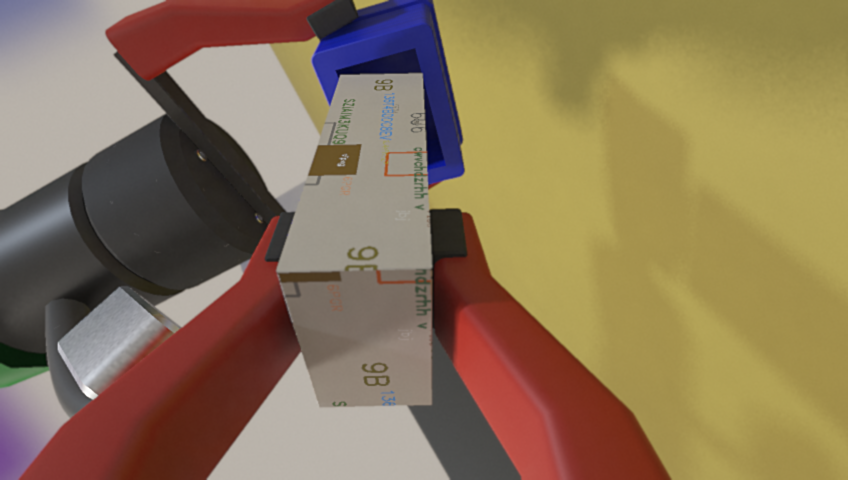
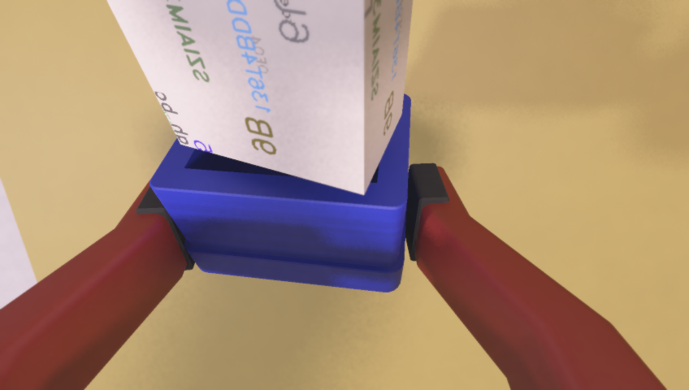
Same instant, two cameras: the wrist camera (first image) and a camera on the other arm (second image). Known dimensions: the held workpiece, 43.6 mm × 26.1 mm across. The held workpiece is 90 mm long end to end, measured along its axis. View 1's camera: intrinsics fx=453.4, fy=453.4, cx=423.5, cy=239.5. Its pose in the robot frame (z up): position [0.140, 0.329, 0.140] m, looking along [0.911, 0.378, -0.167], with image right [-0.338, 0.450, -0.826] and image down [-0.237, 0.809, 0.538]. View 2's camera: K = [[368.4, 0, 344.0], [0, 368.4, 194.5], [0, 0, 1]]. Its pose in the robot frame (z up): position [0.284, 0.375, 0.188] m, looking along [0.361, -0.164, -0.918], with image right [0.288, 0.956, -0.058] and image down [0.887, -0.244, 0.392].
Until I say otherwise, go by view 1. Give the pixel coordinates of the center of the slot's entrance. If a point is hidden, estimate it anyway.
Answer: (394, 121)
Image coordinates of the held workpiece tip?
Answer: (386, 136)
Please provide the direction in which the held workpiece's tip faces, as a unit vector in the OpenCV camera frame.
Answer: [-0.02, -0.65, 0.76]
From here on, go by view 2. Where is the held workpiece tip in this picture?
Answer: (293, 129)
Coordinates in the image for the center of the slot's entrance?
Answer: (291, 135)
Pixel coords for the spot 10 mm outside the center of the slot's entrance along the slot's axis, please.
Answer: (284, 101)
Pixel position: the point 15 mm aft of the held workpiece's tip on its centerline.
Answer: (282, 70)
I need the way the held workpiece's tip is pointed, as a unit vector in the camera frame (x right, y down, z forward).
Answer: [0.04, 0.64, 0.77]
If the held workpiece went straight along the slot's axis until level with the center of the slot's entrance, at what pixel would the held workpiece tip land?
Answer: (296, 146)
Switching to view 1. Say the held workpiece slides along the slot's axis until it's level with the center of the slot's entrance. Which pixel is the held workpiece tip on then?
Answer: (386, 129)
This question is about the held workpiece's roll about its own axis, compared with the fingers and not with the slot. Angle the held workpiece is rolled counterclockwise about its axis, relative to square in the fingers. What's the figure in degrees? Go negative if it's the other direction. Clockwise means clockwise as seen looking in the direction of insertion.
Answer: 0
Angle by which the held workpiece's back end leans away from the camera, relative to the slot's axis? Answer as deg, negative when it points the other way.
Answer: 0
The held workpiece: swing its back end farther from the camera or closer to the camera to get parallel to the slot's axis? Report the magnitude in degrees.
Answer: 0°
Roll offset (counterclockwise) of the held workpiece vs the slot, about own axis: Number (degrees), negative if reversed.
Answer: -14
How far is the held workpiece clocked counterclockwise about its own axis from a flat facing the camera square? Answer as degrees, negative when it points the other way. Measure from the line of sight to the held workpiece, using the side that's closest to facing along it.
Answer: 9
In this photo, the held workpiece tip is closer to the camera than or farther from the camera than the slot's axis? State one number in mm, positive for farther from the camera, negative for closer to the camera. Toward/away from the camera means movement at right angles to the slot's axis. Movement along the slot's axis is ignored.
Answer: 3
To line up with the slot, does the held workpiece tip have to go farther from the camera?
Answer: No
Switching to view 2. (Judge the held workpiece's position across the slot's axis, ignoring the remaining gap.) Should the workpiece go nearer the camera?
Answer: No
